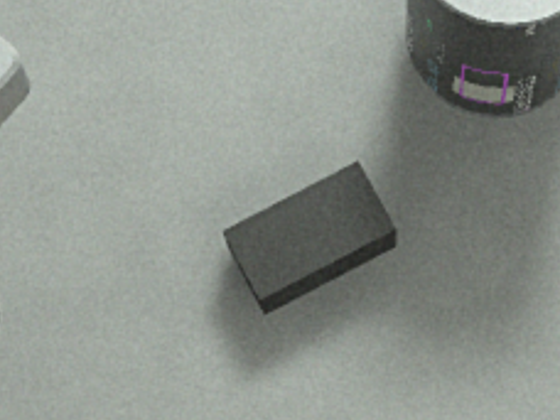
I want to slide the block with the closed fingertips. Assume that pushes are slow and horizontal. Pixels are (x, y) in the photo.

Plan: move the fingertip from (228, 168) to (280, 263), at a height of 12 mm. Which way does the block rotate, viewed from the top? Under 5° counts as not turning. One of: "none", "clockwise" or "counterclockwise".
counterclockwise
